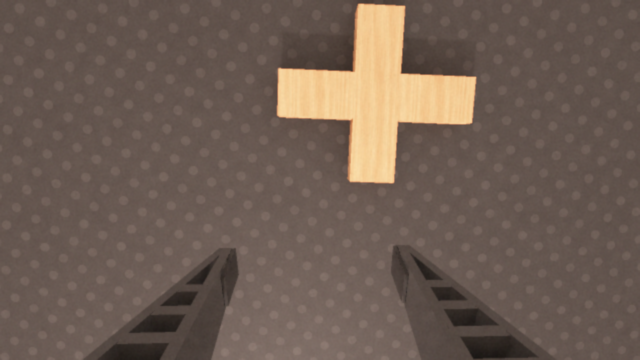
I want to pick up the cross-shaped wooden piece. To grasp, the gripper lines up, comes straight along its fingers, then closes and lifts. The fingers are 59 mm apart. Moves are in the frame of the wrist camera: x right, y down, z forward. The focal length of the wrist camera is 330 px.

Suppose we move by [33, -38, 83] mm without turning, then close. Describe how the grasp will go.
It's held firmly, and lifts cleanly.

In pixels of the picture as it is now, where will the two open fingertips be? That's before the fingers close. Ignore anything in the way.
[322, 168] and [414, 167]

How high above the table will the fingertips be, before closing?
7 mm

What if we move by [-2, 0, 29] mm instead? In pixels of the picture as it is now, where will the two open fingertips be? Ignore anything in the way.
[248, 246] and [373, 244]

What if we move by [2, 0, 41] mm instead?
[262, 241] and [378, 239]
